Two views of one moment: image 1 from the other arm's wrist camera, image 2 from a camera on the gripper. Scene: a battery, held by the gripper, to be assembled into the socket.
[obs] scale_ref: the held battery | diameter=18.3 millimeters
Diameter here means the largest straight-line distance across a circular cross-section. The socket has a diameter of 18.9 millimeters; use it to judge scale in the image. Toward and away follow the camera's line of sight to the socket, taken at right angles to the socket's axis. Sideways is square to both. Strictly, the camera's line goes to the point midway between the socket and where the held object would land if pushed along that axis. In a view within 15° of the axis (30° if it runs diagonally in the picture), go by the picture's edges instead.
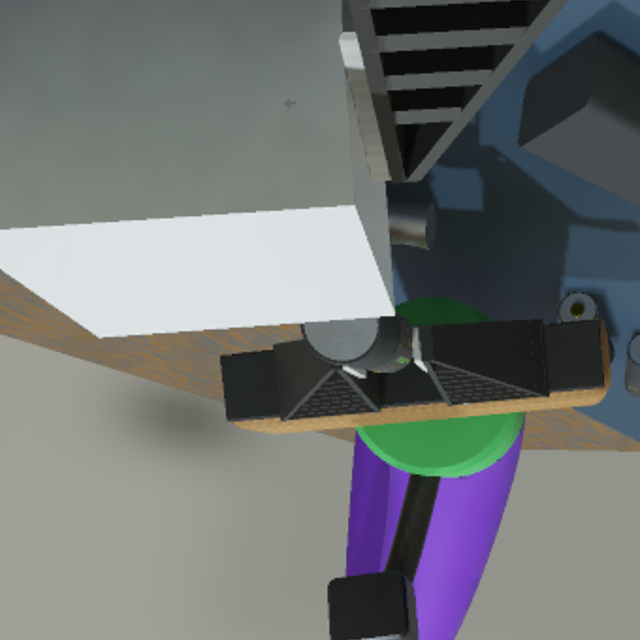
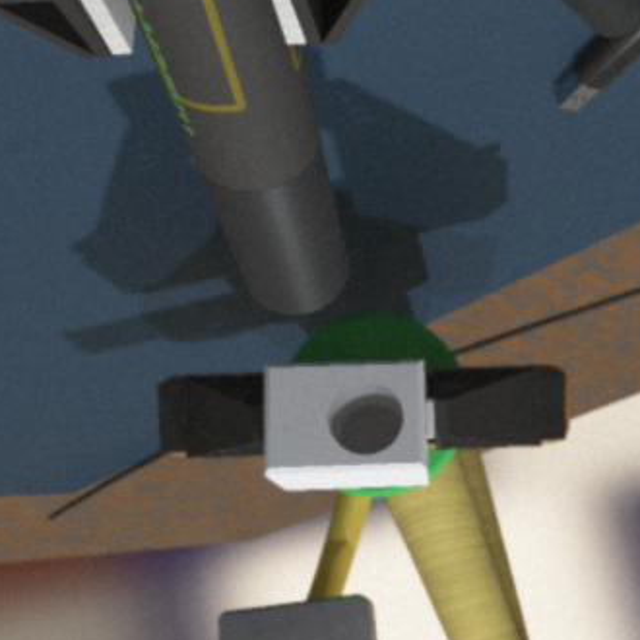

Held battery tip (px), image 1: (340, 322)
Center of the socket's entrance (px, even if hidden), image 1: (207, 240)
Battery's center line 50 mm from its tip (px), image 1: (377, 338)
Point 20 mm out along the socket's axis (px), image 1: (250, 294)
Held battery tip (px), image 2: (297, 272)
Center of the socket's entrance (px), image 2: (365, 417)
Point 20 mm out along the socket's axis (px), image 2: (358, 400)
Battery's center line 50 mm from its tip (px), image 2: (224, 41)
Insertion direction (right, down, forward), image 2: [-0.06, 0.19, 0.98]
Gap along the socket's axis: 7.0 cm
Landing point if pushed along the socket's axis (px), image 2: (341, 370)
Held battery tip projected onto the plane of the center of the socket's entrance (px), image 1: (245, 152)
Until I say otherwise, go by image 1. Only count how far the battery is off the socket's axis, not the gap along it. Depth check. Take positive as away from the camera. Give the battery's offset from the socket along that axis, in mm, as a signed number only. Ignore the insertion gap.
+8
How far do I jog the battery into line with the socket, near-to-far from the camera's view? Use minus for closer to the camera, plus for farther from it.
-8 mm
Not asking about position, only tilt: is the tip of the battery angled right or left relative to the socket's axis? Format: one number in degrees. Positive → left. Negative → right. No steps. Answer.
8.6
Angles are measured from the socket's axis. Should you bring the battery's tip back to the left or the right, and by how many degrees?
The right, 8.6°
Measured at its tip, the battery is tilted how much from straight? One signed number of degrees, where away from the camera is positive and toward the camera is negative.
-12.1°
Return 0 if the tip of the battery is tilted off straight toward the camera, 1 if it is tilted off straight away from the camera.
0
